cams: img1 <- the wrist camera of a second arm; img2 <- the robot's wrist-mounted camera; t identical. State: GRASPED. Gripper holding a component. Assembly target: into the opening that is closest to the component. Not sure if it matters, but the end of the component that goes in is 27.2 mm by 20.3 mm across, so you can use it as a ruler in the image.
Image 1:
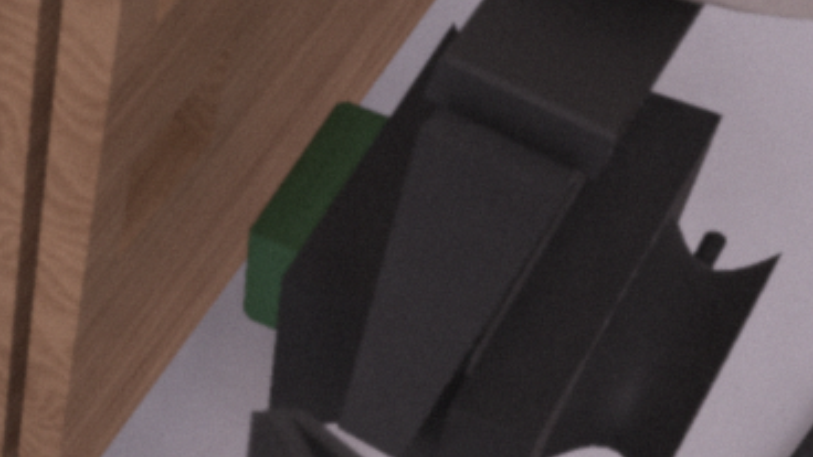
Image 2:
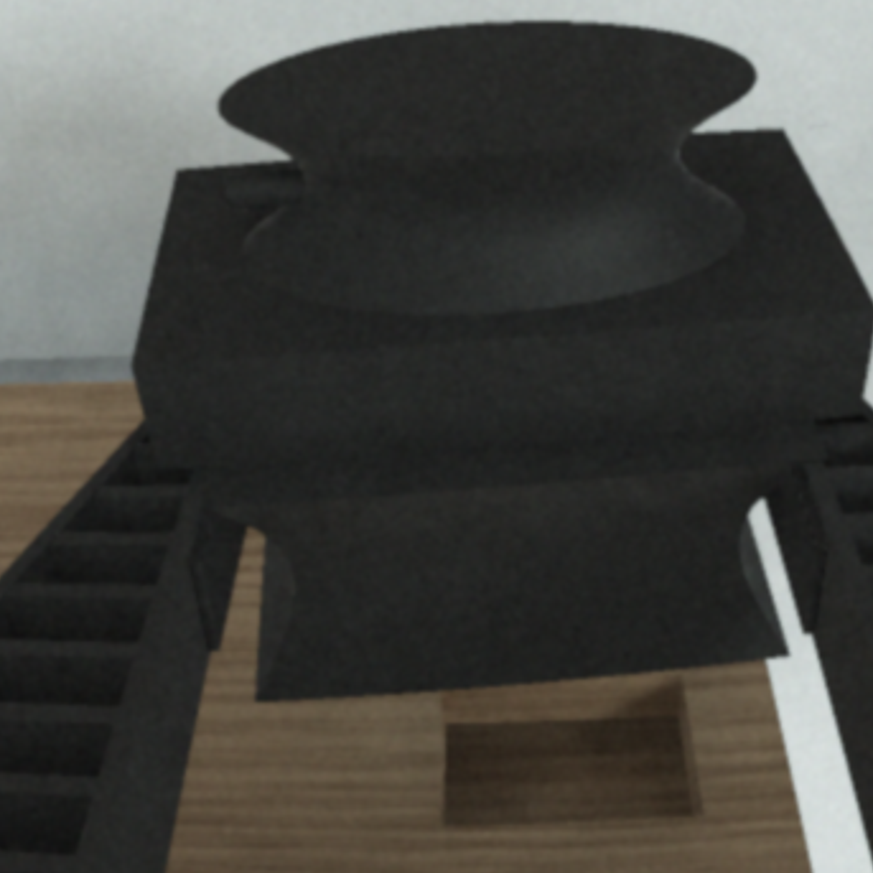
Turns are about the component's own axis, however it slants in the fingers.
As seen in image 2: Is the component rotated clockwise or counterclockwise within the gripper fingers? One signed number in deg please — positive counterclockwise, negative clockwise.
3.7
